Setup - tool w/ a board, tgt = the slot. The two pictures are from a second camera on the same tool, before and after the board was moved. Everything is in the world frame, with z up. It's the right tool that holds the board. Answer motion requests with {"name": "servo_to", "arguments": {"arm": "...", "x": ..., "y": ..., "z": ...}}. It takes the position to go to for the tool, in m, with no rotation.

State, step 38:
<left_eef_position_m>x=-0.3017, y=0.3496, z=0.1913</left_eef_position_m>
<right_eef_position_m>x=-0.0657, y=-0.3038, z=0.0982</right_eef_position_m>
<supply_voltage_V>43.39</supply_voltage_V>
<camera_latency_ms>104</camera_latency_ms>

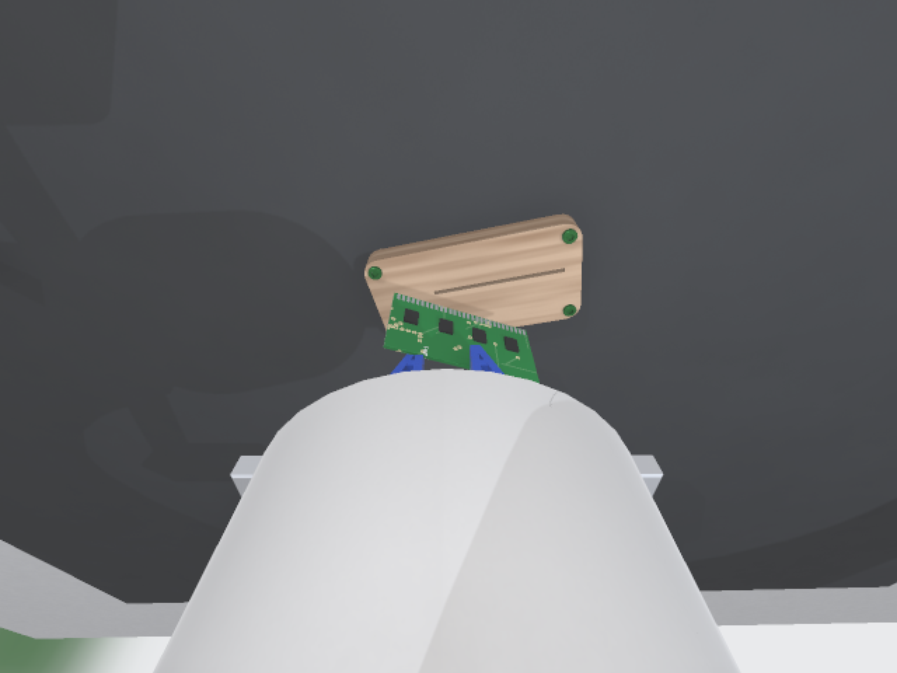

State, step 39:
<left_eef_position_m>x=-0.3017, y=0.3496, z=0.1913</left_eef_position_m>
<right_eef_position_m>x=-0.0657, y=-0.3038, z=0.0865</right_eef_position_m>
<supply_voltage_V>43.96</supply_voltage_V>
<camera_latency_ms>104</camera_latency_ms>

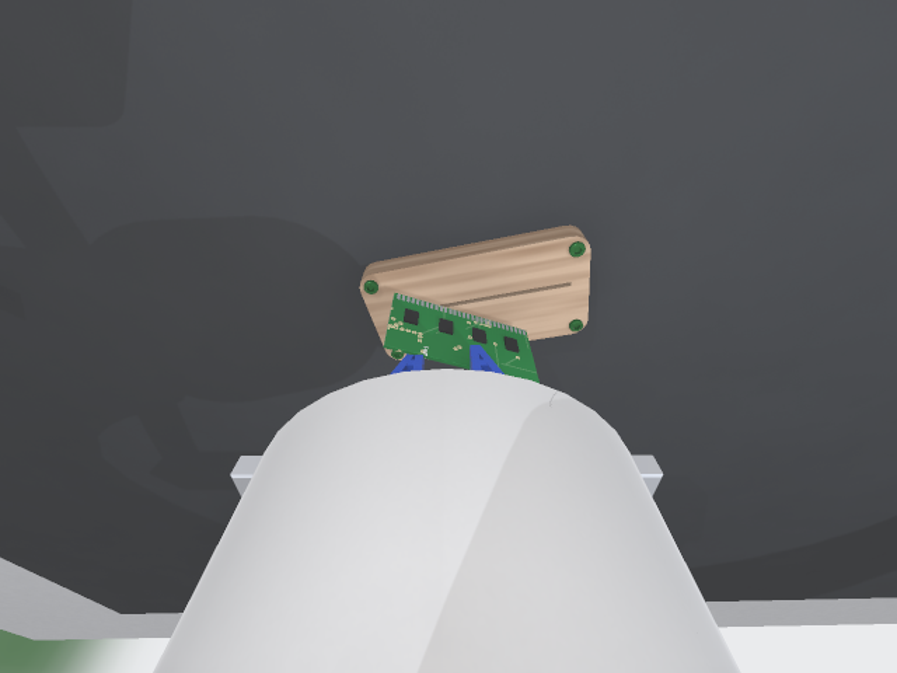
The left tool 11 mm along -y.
{"name": "servo_to", "arguments": {"arm": "left", "x": -0.3017, "y": 0.3386, "z": 0.1913}}
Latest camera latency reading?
104 ms
